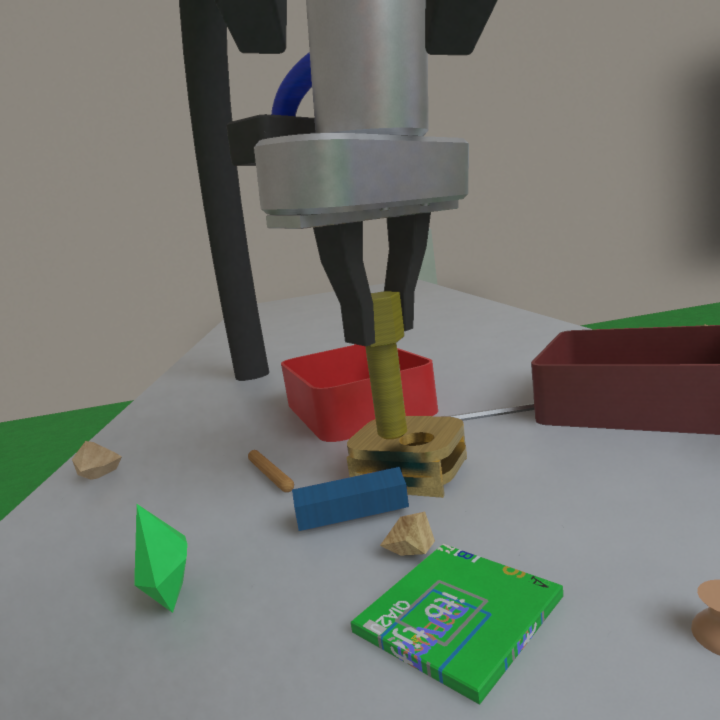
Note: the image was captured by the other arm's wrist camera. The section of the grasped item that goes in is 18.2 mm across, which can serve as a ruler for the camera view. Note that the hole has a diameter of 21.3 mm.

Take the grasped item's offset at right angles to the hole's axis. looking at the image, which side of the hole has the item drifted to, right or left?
left
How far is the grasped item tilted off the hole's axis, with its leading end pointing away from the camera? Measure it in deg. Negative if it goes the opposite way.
2
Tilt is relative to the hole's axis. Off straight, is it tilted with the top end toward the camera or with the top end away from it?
Top toward
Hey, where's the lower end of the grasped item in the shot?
(392,434)
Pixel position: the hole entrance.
(416,438)
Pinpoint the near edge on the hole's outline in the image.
(417,445)
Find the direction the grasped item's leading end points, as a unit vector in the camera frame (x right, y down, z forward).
[0.14, 0.95, 0.27]
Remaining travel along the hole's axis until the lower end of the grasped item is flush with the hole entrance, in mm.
4.4 mm
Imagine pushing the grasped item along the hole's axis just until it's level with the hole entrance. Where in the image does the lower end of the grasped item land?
(393,441)
